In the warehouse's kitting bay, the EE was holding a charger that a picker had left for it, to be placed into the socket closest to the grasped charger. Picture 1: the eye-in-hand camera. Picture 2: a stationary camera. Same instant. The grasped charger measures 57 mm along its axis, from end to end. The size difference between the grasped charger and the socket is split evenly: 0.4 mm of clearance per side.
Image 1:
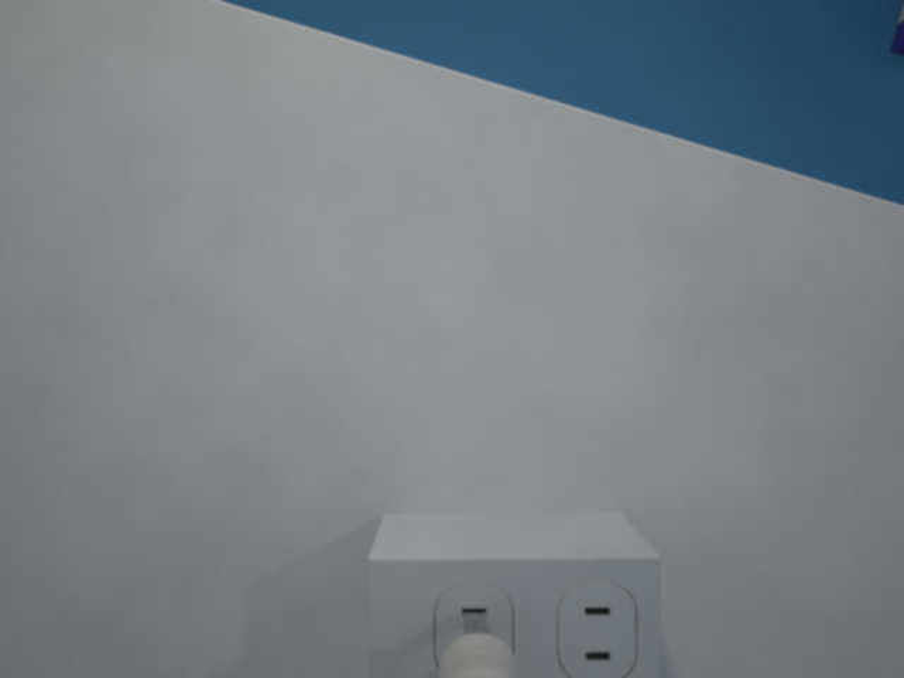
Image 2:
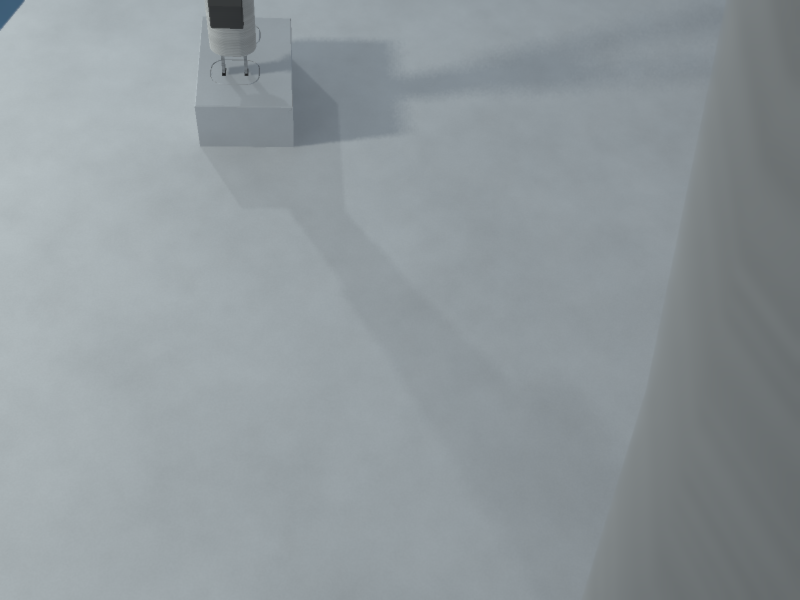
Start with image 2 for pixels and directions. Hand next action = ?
It's lined up and straight, so guide it straight in.
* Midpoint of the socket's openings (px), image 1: (474, 634)
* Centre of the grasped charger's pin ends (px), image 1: (474, 637)
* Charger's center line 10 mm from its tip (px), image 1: (476, 664)
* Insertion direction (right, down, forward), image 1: [-0.01, 0.00, 1.00]
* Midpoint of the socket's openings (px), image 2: (235, 72)
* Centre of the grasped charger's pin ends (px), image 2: (235, 70)
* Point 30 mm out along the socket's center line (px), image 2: (231, 28)
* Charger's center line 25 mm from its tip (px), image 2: (232, 33)
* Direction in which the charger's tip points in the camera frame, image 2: [-0.09, 0.59, 0.81]
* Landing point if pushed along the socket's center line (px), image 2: (235, 72)
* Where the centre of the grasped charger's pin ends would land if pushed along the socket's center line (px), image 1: (474, 634)
